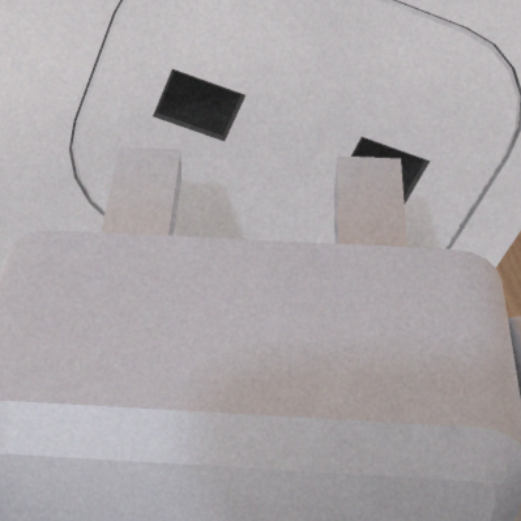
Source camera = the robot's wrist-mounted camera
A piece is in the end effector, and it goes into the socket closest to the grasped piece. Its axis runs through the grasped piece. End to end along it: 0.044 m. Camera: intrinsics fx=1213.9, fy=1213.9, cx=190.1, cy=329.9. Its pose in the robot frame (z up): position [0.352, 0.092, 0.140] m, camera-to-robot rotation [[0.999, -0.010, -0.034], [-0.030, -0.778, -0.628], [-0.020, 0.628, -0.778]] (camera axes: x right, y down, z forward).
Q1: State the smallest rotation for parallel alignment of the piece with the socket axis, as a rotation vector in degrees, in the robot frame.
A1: [-5, 4, 0]

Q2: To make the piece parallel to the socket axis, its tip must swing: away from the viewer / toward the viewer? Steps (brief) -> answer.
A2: If it were straight, the piece would be seen about 31° from end-on
It's seen about 36° from end-on
Its back end leans 36 - 31 = 5° away from the viewer, so its tip points toward the viewer
Answer: Away

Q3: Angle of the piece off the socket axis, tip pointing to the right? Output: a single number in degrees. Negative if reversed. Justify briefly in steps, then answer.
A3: Tip at x=258, y=165
30 mm back along its center line: x=244, y=376
If it were straight, that would be at x=266, y=355
The difference has a component of 24.4 px to the left
At about 12.0 px/mm, that's 24.4 / 12.0 = 2.0 mm
Its back end leans asin(2.0 / 30) = 4° that way, so its tip points to the right
Answer: 4

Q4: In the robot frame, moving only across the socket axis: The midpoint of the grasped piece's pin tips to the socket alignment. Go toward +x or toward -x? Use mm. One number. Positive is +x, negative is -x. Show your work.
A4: Move to the right ≈ 3.8 mm, along [1.00, 0.07, 0.00]
Move away from the viewer ≈ 2.7 mm, along [0.07, -1.00, 0.00]
x: 3.8 × 1.0 + 2.7 × 0.07 = 4.0 mm
Answer: 4.0

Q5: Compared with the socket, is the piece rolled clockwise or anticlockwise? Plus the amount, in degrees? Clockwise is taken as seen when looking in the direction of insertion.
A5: Anticlockwise, 21°

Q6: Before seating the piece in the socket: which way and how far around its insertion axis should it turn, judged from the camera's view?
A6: clockwise 21°

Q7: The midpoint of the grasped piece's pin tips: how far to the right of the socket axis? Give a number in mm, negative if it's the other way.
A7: -3.8

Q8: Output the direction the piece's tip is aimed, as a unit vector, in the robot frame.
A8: [0.06, 0.08, -0.99]

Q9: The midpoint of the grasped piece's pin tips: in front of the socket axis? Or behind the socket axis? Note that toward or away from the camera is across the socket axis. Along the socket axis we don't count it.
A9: In front

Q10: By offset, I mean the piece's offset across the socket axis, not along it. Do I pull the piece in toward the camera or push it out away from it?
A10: Push it out away from the camera, 2.7 mm.
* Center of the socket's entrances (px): x=292, y=139
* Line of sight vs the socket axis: 30°
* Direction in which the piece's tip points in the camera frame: [0.08, -0.69, 0.72]
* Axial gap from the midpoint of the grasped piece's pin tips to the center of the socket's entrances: 9.5 mm
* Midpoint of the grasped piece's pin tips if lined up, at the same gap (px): x=297, y=185
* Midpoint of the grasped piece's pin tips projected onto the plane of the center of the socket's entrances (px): x=256, y=119
